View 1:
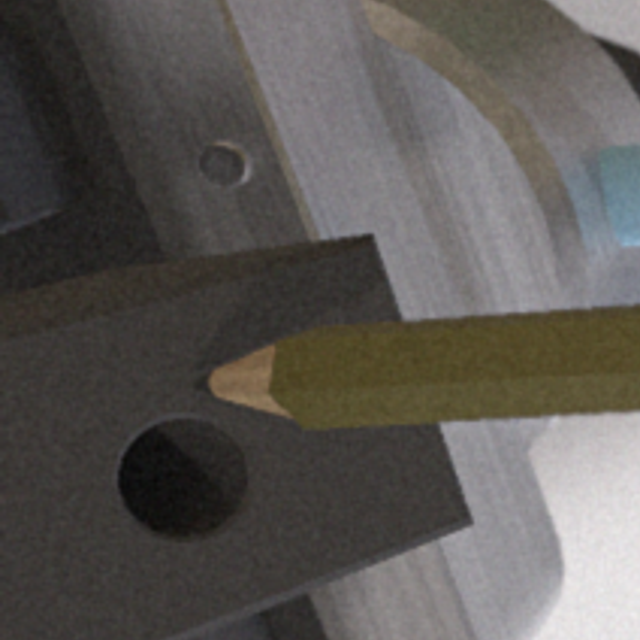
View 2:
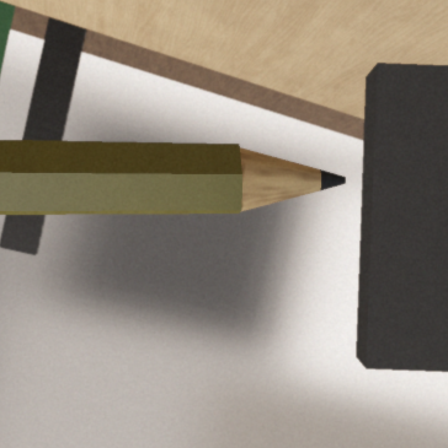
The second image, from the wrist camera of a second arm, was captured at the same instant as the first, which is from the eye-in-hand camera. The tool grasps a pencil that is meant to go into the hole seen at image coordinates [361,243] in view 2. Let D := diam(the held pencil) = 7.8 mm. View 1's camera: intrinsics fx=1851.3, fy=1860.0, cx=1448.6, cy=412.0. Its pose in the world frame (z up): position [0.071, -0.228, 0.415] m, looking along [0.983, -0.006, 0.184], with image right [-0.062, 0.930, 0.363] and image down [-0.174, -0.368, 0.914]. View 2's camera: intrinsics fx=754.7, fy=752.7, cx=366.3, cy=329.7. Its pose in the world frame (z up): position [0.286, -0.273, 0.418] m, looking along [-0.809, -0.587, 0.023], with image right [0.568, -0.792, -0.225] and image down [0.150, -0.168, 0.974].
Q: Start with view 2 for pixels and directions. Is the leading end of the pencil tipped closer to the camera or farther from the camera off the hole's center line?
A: farther
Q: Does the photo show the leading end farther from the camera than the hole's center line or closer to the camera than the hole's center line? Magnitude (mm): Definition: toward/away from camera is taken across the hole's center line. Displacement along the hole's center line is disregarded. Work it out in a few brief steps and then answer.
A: View 2: leading end at (345, 180), hole at (361, 243)
View 1: leading end at (196, 384), hole at (187, 477)
Let g be the gap along the axis, d the offset away from view 2's camera, and s the offset downward in view 2
s ≈ -6.9 mm
In view 2 it looks 2.0 mm out along the axis: 1.0 g - 0.01 d = 2.0
In view 1 it looks 0.5 mm out along the axis: 0.4 g - 0.89 d + 0.23 s = 0.5
Solving: g = 2.0 mm, d = -1.5 mm
Answer: 1.5 mm closer
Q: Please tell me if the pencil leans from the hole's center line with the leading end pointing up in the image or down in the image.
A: up
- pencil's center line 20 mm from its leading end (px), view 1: (402, 372)
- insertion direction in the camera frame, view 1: [-0.85, 0.02, 0.53]
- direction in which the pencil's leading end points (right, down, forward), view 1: [-0.95, 0.04, 0.30]
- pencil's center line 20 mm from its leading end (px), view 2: (155, 179)
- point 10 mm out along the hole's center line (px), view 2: (272, 240)
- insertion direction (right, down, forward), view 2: [1.00, 0.04, 0.00]
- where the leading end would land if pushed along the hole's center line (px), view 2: (363, 181)
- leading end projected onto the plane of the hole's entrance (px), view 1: (183, 385)
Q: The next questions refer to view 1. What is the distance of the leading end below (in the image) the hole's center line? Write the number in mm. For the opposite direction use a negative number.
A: -7.0
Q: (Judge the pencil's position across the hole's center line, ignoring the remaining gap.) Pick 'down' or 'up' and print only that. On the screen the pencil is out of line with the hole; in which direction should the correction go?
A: down
